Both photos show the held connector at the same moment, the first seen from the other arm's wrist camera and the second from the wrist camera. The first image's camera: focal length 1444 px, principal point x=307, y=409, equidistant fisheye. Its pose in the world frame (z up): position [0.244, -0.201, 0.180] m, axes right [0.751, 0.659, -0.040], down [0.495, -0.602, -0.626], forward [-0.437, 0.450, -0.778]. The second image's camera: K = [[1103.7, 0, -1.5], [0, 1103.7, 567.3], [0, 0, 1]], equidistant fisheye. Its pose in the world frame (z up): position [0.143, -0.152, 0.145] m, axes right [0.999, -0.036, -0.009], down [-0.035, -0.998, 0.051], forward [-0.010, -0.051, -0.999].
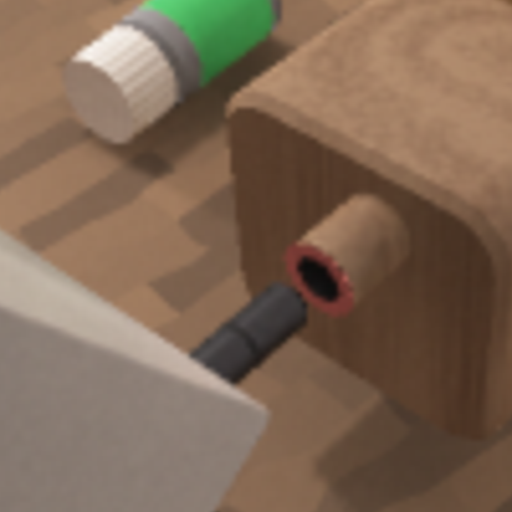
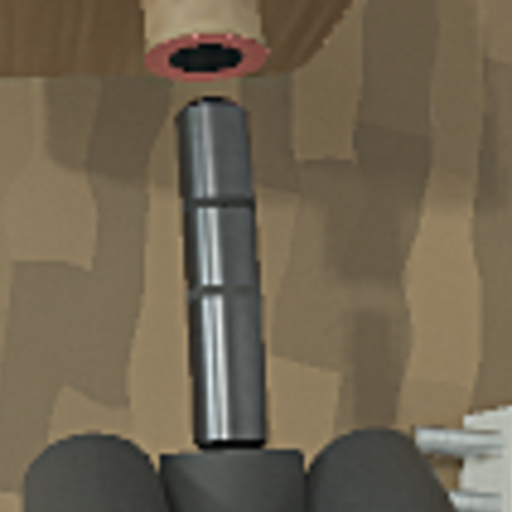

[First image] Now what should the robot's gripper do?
It's lined up and straight, so guide it straight in.
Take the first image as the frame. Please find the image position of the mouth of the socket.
x=318, y=279
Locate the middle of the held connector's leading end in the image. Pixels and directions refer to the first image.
x=293, y=300
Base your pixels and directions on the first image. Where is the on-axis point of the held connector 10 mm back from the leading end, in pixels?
x=235, y=349
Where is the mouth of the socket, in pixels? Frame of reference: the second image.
x=206, y=58
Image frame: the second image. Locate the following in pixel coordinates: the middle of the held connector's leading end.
x=210, y=105
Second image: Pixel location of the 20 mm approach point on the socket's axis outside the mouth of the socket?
x=222, y=279
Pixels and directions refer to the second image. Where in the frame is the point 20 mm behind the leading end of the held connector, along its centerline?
x=225, y=333
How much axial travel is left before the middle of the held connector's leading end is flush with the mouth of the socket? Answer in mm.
4.6 mm
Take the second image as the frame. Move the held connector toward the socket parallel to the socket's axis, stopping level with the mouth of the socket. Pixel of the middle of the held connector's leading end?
x=206, y=57
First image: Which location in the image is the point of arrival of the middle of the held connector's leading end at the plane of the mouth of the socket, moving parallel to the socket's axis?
x=318, y=278
